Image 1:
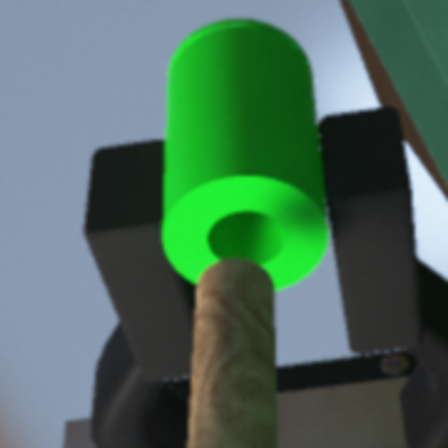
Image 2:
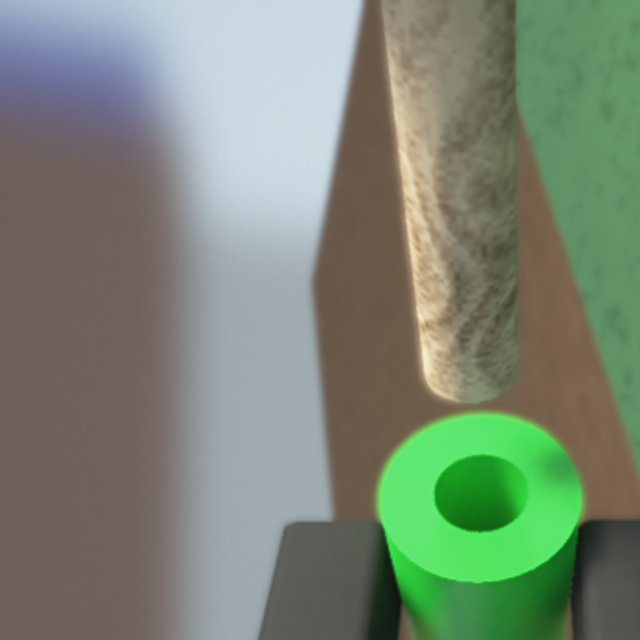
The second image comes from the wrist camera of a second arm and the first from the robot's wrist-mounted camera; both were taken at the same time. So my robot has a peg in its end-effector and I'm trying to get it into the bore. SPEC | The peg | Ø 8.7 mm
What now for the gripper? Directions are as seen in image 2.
Swing the peg's tail end 7° toward the camera, pivoting on its leading end. Move the peg 4.9 mm toward the camera. Then push it straight in.
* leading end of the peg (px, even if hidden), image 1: (236, 282)
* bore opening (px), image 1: (246, 239)
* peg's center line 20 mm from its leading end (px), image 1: (233, 412)
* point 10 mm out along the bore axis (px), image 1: (248, 300)
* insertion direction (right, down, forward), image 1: [-0.07, -0.82, 0.57]
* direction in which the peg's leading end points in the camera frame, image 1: [-0.04, -0.74, 0.67]
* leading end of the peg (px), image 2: (472, 380)
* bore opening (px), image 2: (481, 492)
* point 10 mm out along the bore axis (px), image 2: (477, 429)
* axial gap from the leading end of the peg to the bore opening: 11.3 mm
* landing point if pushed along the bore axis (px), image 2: (476, 454)
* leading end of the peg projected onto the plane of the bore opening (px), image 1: (234, 211)
